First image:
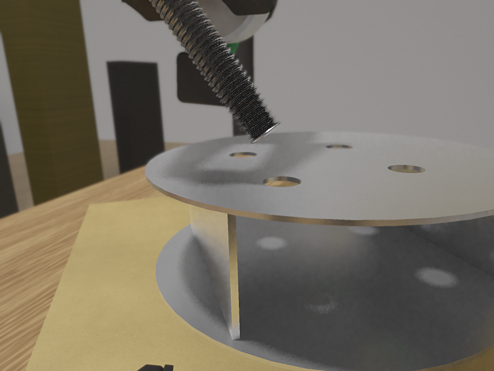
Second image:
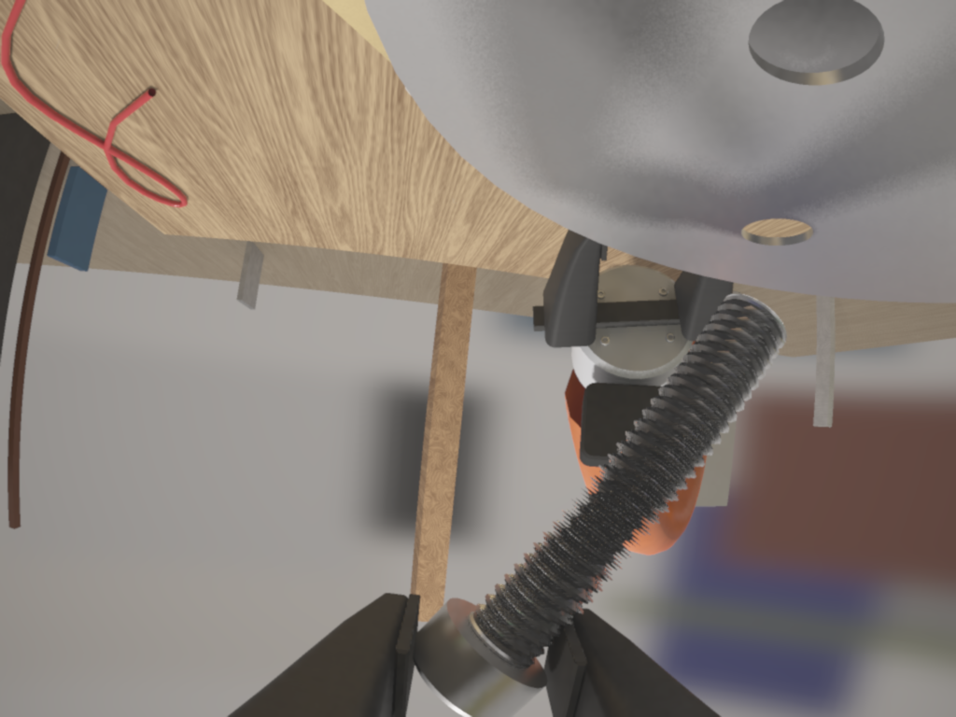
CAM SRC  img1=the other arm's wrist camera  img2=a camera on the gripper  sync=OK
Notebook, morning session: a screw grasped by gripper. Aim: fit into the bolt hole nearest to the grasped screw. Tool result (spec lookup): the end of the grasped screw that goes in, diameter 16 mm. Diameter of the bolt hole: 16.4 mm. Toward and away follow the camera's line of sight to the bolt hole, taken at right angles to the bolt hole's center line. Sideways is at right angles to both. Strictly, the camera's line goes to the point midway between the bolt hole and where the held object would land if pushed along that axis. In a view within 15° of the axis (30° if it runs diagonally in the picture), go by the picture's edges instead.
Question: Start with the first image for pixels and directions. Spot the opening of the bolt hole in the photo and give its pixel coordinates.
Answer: (281, 181)
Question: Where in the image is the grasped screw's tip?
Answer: (266, 134)
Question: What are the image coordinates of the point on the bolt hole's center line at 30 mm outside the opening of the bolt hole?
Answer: (281, 108)
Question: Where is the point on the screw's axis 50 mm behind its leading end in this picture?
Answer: (194, 30)
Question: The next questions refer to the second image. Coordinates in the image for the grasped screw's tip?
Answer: (755, 319)
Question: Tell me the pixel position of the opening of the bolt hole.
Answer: (777, 233)
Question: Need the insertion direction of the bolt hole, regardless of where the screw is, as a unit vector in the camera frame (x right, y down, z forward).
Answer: [0.10, -0.99, 0.09]
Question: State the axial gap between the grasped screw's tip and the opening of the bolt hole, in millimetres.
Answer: 19.7 mm
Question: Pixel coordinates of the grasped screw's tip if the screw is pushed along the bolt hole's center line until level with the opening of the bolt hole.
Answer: (754, 227)
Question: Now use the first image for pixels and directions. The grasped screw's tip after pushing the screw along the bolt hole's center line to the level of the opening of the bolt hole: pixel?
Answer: (267, 181)
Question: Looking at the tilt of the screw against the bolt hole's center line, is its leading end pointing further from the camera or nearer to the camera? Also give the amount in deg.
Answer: nearer, 6°
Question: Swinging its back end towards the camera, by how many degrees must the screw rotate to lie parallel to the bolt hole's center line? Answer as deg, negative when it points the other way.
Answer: +6
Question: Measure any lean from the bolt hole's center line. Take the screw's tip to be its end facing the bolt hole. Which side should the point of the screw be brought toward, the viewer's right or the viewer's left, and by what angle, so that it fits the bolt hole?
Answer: The viewer's left, 34°
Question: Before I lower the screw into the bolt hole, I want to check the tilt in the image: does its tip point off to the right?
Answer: Yes
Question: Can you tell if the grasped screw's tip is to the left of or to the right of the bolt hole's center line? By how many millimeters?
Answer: left, 6.2 mm
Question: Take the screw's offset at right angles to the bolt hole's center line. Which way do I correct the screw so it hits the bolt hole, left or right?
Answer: right
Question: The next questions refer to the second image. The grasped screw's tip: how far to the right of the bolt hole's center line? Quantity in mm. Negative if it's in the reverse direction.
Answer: -5.2
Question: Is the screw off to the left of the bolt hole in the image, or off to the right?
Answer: It's off to the left.
